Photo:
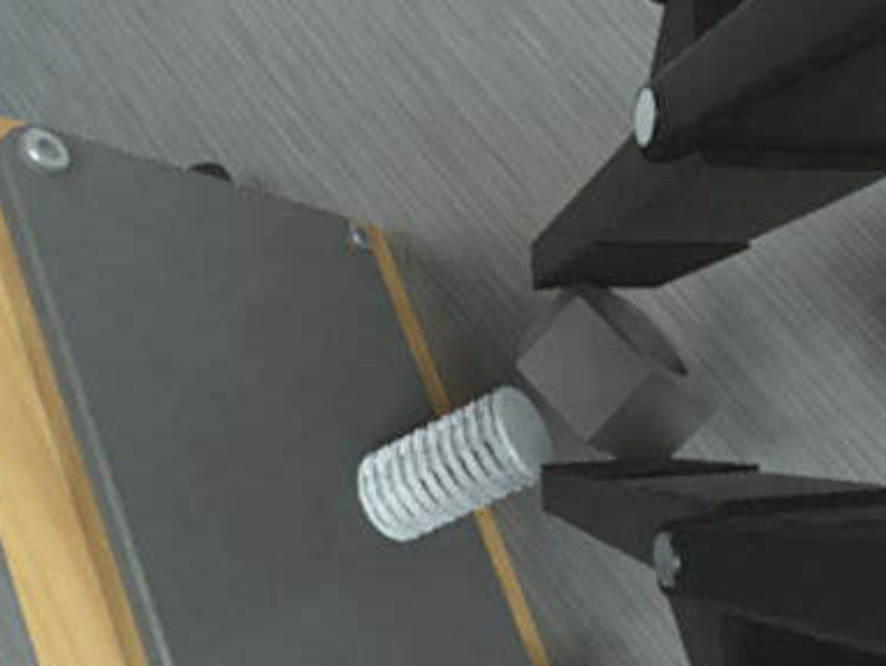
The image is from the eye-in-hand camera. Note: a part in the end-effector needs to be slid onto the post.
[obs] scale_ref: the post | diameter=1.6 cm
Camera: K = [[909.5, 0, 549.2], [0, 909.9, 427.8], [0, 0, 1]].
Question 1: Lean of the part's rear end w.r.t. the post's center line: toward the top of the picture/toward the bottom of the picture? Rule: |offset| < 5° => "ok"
Up

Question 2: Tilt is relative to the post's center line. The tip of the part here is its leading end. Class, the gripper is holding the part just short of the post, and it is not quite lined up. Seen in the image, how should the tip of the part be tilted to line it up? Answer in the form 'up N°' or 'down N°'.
up 21.2°

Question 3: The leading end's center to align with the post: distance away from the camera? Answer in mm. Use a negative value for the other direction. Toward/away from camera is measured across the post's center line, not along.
-1
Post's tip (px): (526, 431)
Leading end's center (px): (585, 404)
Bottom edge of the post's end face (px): (547, 473)
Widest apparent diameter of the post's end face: 95 px
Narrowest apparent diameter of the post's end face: 39 px
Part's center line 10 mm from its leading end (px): (629, 355)
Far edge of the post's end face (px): (543, 423)
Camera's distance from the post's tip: 13.9 cm
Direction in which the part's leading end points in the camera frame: [-0.63, 0.70, 0.33]
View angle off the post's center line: 65.7°
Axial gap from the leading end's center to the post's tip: 10 mm
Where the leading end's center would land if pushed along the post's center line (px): (529, 430)
